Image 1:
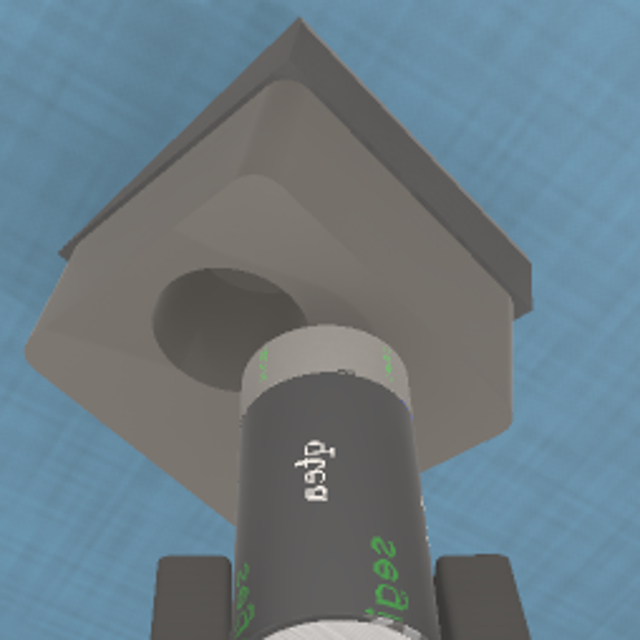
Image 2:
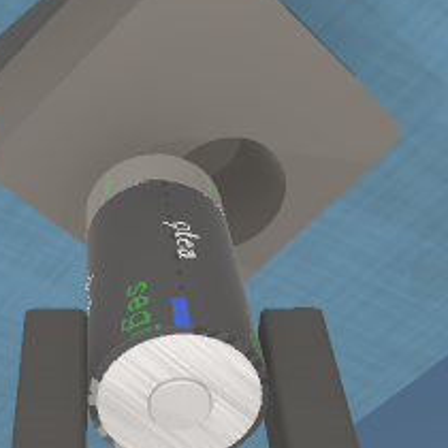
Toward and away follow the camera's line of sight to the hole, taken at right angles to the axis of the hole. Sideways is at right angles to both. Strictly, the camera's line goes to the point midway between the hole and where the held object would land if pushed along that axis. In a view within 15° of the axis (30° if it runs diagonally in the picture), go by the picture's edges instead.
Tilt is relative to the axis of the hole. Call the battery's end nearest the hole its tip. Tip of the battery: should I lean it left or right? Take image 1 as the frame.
Right.

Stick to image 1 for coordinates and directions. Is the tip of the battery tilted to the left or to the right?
The tip is tilted to the left.

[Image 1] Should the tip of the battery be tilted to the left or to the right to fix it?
The tip should be tilted to the right.

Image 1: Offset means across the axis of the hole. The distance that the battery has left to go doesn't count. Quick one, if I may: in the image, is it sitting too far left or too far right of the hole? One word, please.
right

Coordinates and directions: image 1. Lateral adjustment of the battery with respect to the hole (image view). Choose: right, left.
Left

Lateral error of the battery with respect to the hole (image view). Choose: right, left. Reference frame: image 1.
Right
